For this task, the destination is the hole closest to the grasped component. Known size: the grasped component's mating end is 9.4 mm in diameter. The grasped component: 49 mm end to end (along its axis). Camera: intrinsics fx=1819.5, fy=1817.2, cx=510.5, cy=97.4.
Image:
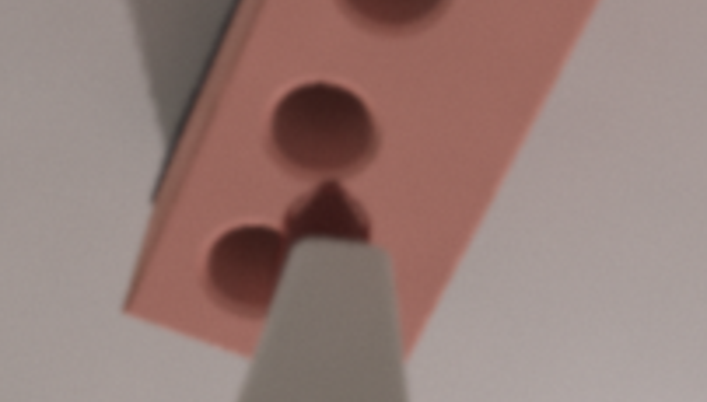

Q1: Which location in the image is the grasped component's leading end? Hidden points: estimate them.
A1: [332, 188]
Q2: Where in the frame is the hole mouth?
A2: [321, 131]
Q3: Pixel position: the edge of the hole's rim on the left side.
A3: [269, 124]
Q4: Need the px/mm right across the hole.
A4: 8.8
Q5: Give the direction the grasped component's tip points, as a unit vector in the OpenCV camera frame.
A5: [-0.02, -0.46, 0.89]
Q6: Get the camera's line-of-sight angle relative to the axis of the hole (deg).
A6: 28
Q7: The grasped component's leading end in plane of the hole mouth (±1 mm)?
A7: No
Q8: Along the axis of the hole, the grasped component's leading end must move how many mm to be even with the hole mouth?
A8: 11.9 mm
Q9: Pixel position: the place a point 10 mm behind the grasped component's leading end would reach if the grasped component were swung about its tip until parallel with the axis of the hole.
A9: [325, 236]
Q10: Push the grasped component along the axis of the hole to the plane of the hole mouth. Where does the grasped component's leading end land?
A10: [339, 136]
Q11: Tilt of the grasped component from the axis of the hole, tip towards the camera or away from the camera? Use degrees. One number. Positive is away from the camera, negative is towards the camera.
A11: 0
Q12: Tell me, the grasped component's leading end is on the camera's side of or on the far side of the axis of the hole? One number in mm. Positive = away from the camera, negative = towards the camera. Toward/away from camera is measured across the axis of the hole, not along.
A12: 0.4
